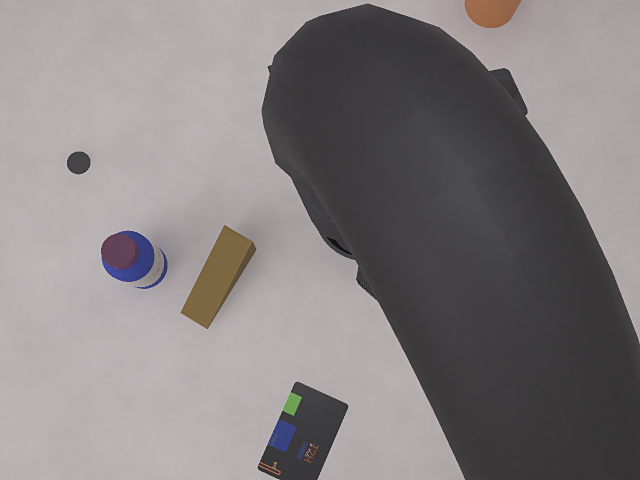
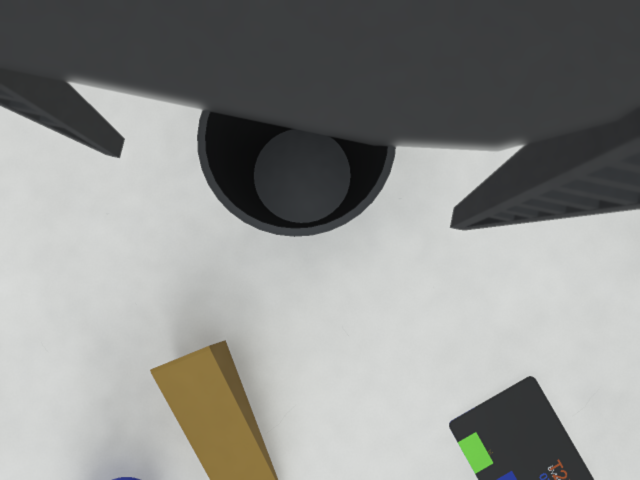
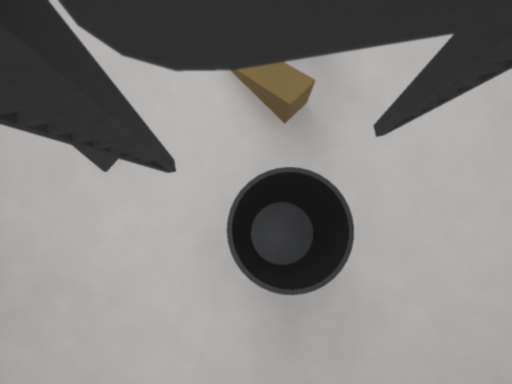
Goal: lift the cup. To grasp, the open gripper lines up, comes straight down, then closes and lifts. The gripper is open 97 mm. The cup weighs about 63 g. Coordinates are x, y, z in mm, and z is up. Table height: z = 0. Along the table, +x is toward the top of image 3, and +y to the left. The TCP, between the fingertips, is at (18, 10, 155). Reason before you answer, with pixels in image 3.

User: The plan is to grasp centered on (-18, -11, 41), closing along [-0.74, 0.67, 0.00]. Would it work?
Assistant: Open fingertips: (251, 281) and (334, 187)
Their height above the table: 41 mm
Way in: clear.
The fingers overlap it by 33 mm from their tips.
Width at the pads: 85 mm
Once gripped, the pads press on it head-on.
Weight: about 63 g
Center of mass: (285, 231), 6 mm horizontally from the middle of where it's gripped
The pads can hold that.
Answer: Yes.
